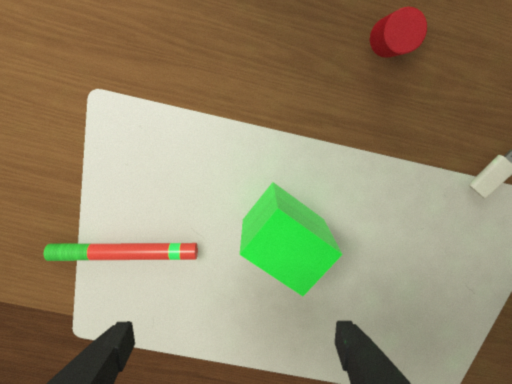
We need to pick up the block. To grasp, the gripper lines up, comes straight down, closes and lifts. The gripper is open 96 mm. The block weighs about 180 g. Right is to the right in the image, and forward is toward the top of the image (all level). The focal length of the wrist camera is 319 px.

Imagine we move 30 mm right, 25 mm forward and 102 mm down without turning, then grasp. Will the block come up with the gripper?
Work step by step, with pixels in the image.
Open fingertips: (218, 208) and (345, 208)
Their height above the table: 54 mm
Way in: clear.
The fingers overlap it by 14 mm from their tips.
They meet a corner or a slope.
That's too steep for friction to hold.
Answer: No

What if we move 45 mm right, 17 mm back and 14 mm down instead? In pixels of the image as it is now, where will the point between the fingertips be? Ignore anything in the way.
(320, 339)

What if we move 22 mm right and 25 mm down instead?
(276, 299)
